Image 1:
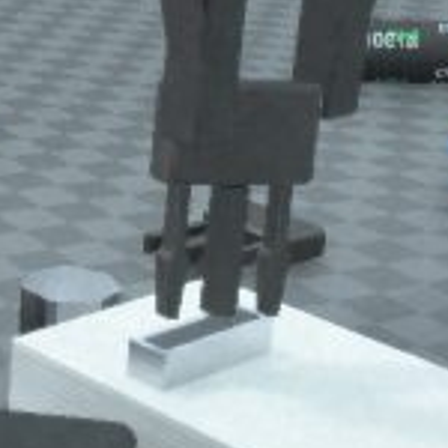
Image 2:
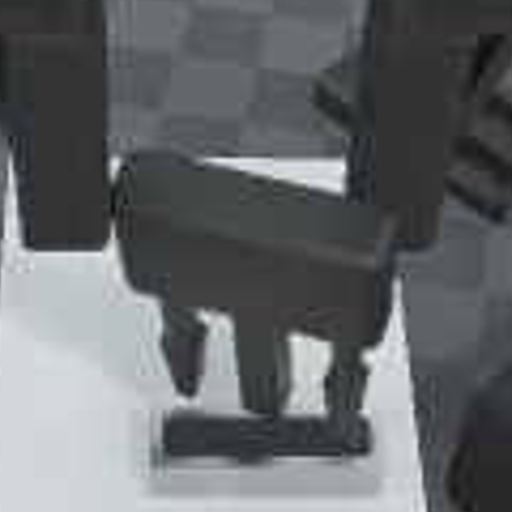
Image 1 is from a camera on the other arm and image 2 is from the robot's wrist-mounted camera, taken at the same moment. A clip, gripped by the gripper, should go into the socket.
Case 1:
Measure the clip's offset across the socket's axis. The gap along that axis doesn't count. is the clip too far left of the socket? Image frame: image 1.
no
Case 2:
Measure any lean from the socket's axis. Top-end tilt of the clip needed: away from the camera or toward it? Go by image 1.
The top end needs tilting 9° toward the camera.
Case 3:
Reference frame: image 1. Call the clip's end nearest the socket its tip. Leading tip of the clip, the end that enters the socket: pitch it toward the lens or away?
Away
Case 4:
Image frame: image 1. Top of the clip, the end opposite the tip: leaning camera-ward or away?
Away
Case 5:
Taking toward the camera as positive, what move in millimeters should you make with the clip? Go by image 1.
-2 mm
